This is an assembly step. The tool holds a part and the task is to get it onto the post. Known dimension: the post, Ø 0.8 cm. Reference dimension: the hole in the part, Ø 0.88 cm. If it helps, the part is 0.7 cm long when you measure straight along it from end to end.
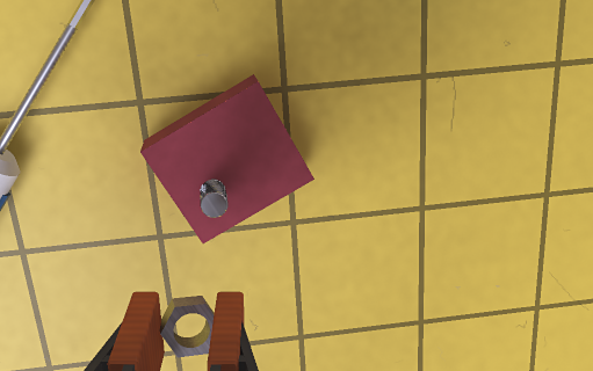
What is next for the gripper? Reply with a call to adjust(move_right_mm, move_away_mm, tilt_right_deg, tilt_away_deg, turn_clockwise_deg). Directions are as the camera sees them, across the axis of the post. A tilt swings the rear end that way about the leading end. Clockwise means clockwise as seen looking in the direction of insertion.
adjust(7.4, -20.0, -8, 8, 0)
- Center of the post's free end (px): (214, 205)
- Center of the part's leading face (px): (188, 320)
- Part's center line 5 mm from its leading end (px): (190, 328)
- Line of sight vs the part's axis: 21°
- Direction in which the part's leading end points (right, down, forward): [-0.25, -0.20, 0.95]
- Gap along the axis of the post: 30.4 mm
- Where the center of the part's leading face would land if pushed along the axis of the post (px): (189, 270)
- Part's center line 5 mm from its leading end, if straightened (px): (188, 331)
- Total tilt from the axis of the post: 12°
